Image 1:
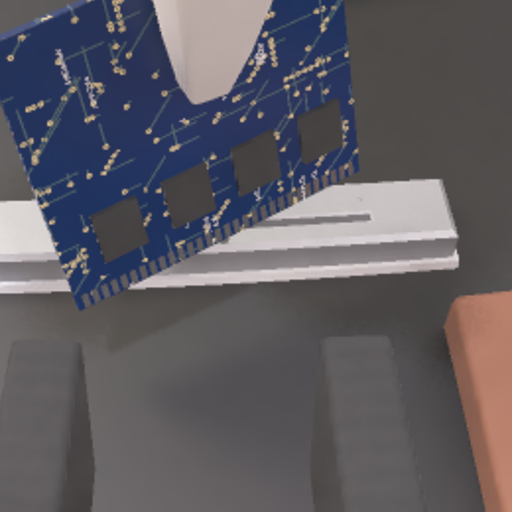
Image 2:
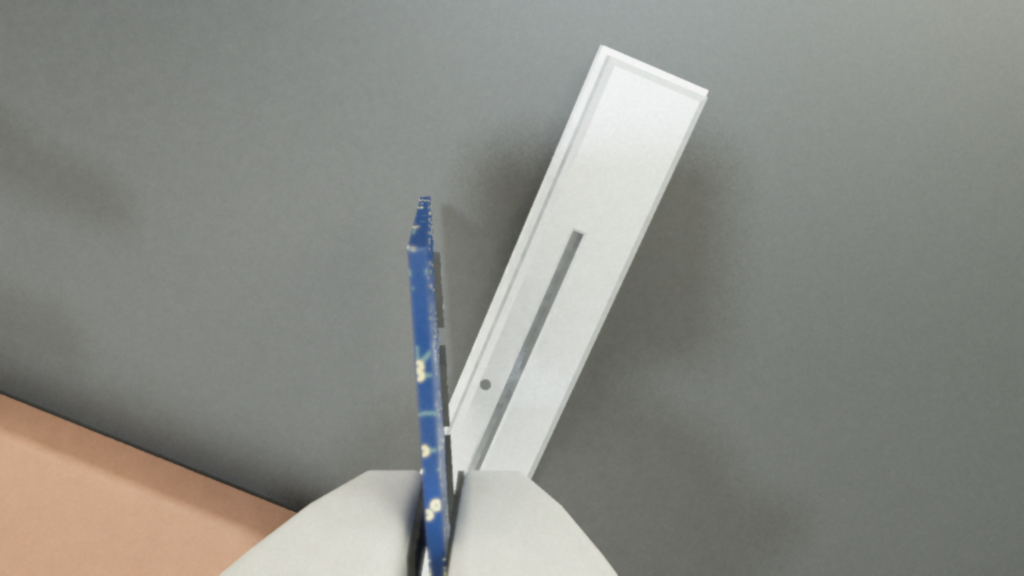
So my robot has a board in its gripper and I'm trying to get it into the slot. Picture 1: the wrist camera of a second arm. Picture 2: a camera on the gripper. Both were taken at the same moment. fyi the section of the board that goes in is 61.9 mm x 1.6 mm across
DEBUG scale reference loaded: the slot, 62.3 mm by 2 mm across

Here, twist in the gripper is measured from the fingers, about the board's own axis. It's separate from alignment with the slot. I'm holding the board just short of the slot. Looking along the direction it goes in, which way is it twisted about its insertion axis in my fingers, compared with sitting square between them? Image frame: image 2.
Counterclockwise
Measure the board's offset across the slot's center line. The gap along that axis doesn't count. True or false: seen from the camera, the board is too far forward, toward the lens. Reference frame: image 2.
True
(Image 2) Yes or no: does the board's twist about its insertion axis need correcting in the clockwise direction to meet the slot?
Yes
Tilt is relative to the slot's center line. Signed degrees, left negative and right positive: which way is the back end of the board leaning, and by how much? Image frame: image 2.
+4°
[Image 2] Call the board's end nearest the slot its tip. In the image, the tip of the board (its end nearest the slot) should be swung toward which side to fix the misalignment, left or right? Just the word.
right
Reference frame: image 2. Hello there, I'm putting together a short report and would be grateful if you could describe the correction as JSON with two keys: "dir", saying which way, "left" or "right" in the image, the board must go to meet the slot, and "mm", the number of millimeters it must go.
{"dir": "right", "mm": 12.0}
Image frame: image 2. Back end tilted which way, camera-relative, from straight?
Toward the camera.
